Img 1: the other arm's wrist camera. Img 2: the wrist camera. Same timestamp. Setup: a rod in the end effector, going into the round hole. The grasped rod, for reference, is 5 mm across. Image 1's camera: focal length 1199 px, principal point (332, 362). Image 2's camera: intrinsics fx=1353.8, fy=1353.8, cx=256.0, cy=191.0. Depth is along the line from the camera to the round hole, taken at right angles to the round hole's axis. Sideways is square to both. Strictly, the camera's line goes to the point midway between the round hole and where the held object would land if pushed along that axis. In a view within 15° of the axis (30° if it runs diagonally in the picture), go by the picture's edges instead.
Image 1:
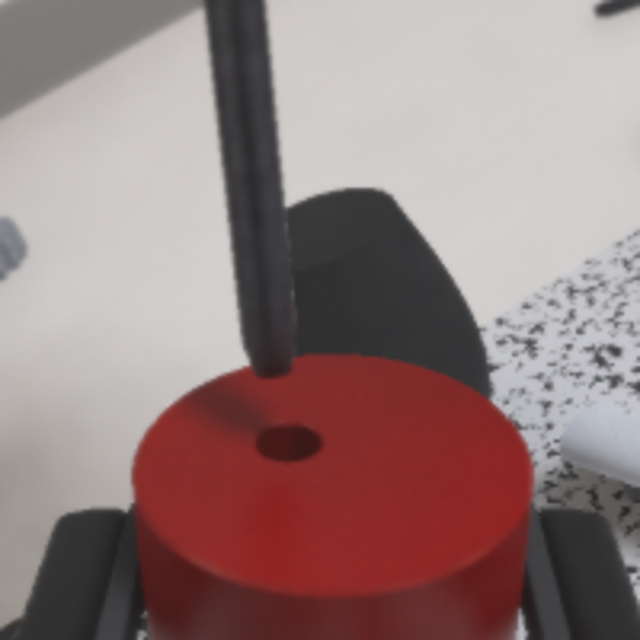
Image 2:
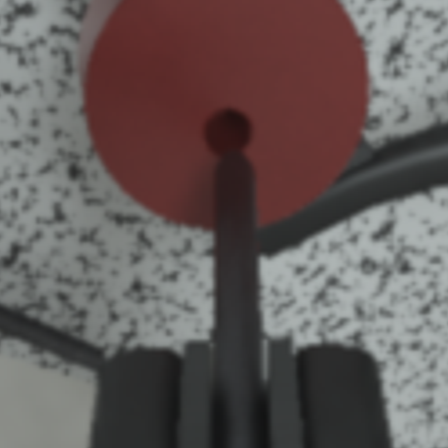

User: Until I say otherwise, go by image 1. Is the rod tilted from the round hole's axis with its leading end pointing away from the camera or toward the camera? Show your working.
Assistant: If it were straight, the rod would be seen about 58° from end-on
It's seen about 69° from end-on
Its rear end leans 69 - 58 = 11° away from the camera, so its leading end points toward the camera
Answer: toward

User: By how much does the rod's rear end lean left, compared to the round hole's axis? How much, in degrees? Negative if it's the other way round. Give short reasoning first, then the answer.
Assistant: Leading end at (273, 371)
20 mm back along its center line: (249, 148)
If it were straight, that would be at (266, 160)
The difference has a component of 16.8 px left
At about 12.31 px/mm, that's 16.8 / 12.31 = 1.4 mm
Its rear end leans asin(1.4 / 20) = 4° that way, so its leading end points right
Answer: 4

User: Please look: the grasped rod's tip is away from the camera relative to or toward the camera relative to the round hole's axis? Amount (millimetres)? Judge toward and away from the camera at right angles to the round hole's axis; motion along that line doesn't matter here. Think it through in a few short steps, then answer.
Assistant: Image 1: leading end at (273, 371), round hole at (288, 440)
Image 2: leading end at (234, 162), round hole at (228, 133)
Let g be the gap along the axis, d the offset away from image 1's camera, and s the offset to the right in image 1
s ≈ -1.2 mm
In image 1 it looks 6.2 mm out along the axis: 0.81 g + 0.58 d = 6.2
In image 2 it looks -0.8 mm across the axis (right is positive): -0.99 d - 0.1 s = -0.8
Solving: g = 7.0 mm, d = 0.9 mm
Answer: away, 0.9 mm

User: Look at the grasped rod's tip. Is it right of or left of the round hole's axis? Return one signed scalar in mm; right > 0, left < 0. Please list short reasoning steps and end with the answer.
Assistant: Leading end at (273, 371), round hole at (288, 440)
Gap along the axis ≈ 6.9 mm
Pushed straight in, it lands at (275, 435)
Its miss has a component of 13.2 px left
Scale that way ≈ 10.94 px/mm
Offset = 13.2 / 10.94 = 1.2 mm
Answer: -1.2
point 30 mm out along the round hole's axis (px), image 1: (280, 128)
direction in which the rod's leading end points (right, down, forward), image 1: [0.08, 0.93, 0.36]
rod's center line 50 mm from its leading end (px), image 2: (240, 422)
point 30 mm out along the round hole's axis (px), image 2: (267, 217)
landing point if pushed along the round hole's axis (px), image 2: (226, 144)
